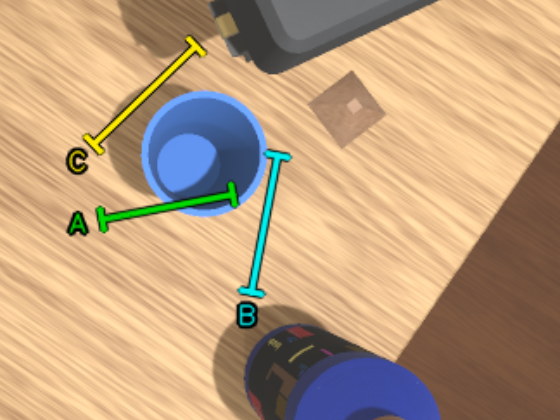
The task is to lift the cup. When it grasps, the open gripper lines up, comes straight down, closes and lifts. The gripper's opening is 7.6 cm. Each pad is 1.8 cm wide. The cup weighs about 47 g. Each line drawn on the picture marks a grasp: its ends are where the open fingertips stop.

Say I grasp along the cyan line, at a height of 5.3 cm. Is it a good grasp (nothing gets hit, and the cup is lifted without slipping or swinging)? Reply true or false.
false
